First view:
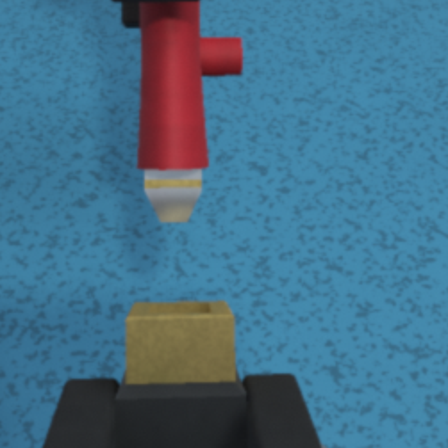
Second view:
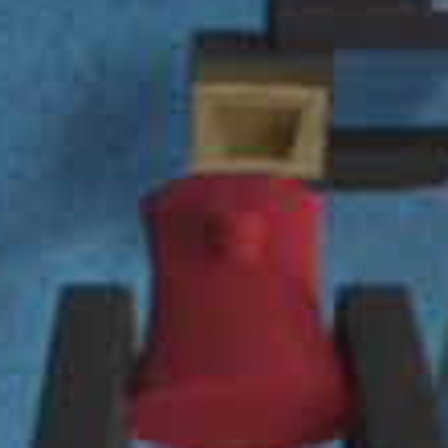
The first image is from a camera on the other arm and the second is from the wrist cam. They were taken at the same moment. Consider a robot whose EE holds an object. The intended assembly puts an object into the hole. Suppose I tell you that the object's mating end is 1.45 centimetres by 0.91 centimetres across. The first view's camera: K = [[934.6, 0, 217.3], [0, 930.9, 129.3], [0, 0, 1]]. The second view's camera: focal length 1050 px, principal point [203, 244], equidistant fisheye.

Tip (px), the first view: [174, 220]
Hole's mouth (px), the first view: [179, 308]
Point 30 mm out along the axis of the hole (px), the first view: [177, 124]
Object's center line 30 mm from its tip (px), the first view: [170, 42]
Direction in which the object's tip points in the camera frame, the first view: [0.02, 1.00, -0.01]
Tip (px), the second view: [229, 178]
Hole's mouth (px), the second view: [257, 133]
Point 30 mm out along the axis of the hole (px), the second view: [250, 229]
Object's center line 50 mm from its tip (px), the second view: [237, 393]
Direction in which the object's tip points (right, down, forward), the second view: [0.00, -0.55, 0.84]
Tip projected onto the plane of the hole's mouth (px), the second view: [234, 136]
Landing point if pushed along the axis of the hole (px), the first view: [175, 305]
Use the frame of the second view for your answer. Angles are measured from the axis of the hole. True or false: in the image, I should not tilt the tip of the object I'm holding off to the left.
True
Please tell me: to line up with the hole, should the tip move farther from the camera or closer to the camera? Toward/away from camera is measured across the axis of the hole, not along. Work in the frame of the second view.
Closer
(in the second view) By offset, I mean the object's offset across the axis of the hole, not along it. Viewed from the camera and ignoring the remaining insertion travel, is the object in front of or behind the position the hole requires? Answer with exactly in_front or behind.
behind
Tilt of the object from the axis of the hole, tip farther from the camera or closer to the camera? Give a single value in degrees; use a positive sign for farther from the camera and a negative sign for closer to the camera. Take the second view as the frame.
0
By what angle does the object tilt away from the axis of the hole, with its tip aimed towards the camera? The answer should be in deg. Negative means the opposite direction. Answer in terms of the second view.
0
